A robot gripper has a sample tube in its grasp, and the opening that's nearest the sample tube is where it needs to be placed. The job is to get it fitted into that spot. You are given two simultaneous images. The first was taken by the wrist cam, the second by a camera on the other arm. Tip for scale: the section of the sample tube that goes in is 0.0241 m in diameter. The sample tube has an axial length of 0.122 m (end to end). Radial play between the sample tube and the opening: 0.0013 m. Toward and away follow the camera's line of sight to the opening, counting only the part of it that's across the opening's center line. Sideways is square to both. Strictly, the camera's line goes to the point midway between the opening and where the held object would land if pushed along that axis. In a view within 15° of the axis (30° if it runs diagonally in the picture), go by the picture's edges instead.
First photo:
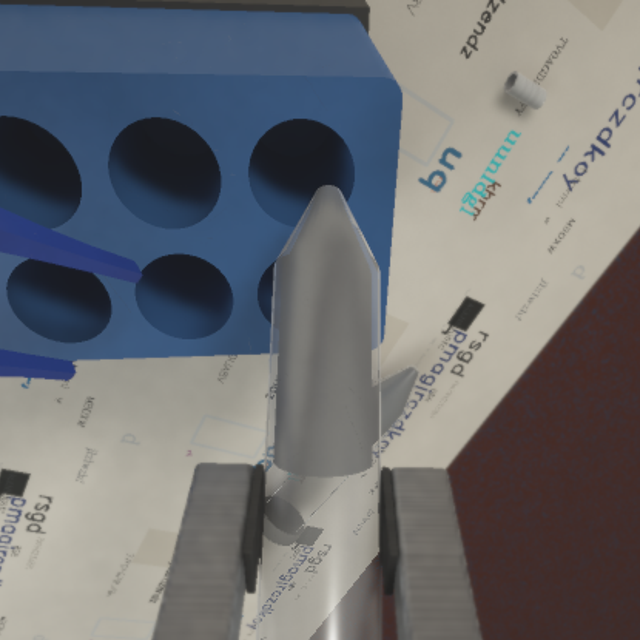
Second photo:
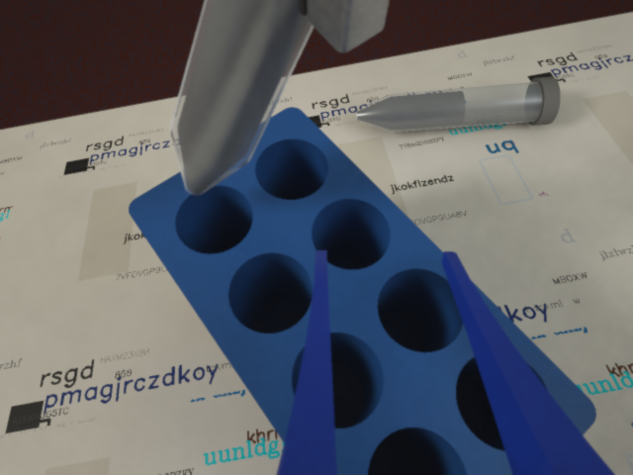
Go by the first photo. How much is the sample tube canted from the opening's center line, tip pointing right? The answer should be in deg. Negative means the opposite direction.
10
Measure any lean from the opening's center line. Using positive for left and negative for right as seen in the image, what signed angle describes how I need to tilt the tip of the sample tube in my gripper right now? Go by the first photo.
10°
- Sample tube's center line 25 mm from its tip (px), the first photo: (326, 285)
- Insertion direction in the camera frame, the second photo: [0.01, 0.44, 0.90]
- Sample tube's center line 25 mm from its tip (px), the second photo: (216, 130)
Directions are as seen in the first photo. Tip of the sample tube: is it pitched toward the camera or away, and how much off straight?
Toward, 28°
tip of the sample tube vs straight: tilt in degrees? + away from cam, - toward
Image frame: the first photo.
-28°
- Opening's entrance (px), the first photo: (302, 176)
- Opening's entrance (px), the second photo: (214, 218)
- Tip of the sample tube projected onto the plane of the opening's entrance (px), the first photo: (324, 173)
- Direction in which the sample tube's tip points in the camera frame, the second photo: [-0.44, 0.59, 0.68]
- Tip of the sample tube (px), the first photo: (328, 193)
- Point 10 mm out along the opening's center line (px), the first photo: (304, 191)
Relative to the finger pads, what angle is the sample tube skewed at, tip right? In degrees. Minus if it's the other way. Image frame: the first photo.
0
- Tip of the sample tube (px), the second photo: (194, 188)
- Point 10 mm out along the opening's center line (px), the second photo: (207, 204)
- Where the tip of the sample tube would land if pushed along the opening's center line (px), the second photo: (204, 208)
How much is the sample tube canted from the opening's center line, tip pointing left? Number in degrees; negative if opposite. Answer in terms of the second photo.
30
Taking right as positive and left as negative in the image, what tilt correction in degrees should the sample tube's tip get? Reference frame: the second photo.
30°
